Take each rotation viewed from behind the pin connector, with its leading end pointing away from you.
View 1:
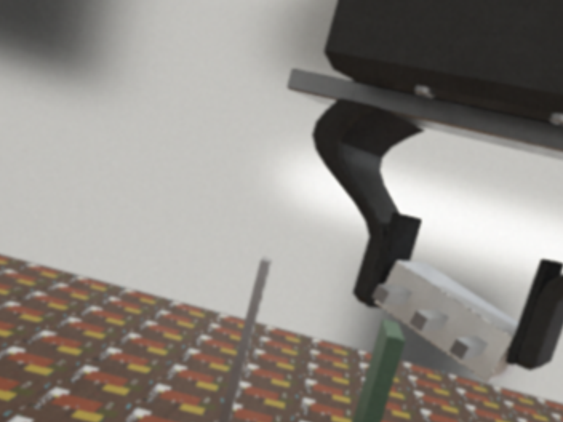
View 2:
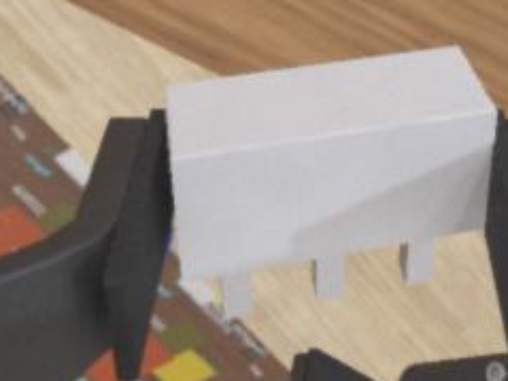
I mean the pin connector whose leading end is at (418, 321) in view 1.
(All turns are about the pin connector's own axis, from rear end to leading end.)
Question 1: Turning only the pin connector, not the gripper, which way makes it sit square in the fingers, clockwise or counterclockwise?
Clockwise
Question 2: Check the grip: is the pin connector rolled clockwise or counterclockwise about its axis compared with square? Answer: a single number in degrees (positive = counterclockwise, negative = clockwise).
+13
